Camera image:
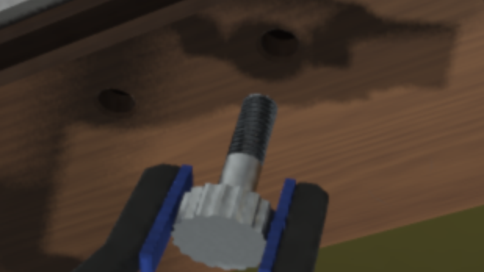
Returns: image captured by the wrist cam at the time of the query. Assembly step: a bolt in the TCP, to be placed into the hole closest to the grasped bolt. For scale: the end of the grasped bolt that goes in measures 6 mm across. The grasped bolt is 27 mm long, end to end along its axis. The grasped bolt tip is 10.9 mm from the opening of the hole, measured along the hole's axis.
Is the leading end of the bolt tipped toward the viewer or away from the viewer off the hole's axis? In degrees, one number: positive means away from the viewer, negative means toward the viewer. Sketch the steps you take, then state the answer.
If it were straight, the bolt would be seen about 48° from end-on
It's seen about 50° from end-on
Its rear end leans 50 - 48 = 2° away from the viewer, so its leading end points toward the viewer
Answer: -2

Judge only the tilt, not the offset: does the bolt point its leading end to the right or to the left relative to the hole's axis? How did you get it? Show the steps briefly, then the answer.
Leading end at (260, 104)
20 mm back along its center line: (231, 205)
If it were straight, that would be at (242, 203)
The difference has a component of 9.9 px to the left
At about 6.87 px/mm, that's 9.9 / 6.87 = 1.4 mm
Its rear end leans asin(1.4 / 20) = 4° that way, so its leading end points to the right
Answer: Right

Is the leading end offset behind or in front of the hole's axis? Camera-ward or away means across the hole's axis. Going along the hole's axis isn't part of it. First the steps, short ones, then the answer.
Leading end at (260, 104), hole at (279, 46)
Gap along the axis ≈ 10.9 mm
Pushed straight in, it lands at (269, 59)
Its miss has a component of 14.9 px away from the viewer
Scale that way ≈ 4.13 px/mm
Offset = 14.9 / 4.13 = 3.6 mm
Answer: Behind
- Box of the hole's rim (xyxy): [260, 32, 298, 60]
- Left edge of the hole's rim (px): (260, 42)
